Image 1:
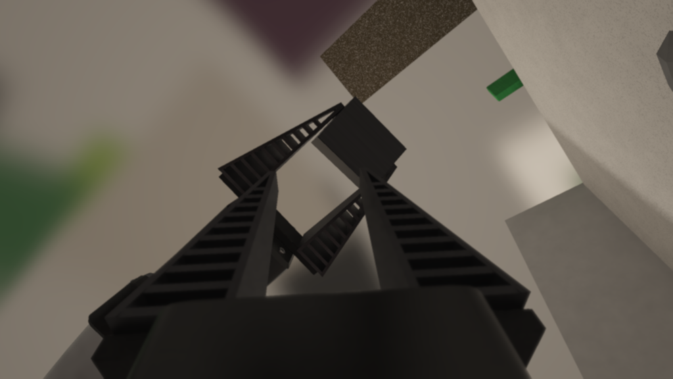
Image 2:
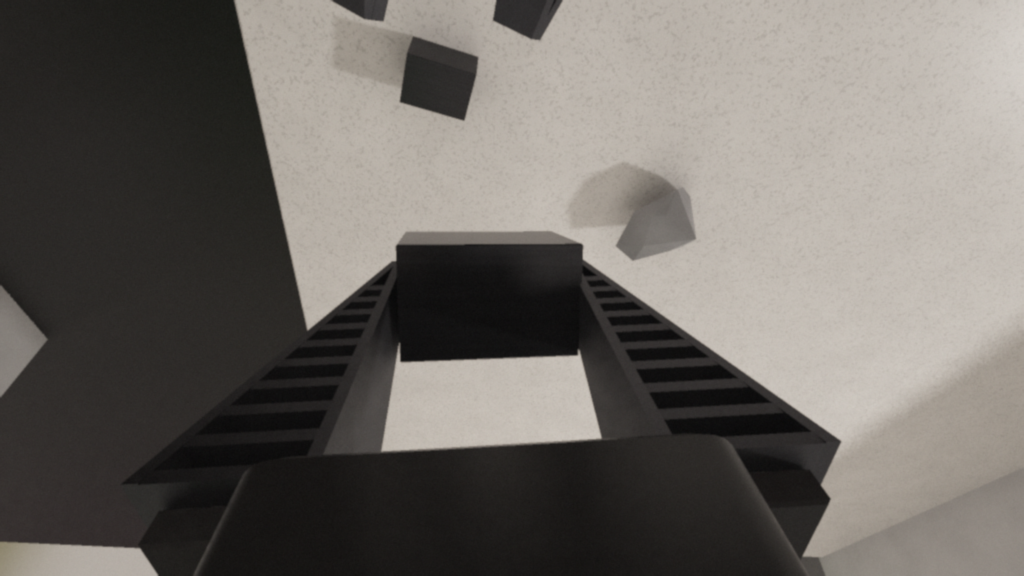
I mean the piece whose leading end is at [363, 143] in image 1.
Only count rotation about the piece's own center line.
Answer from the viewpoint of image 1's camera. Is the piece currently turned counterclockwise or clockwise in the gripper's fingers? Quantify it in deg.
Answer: counterclockwise, 4.9°

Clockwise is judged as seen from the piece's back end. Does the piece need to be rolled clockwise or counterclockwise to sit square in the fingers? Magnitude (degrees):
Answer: counterclockwise, 4.9°

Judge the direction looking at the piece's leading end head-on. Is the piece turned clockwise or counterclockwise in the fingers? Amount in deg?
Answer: counterclockwise, 4.9°

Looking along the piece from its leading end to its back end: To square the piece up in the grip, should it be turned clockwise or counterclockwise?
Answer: clockwise
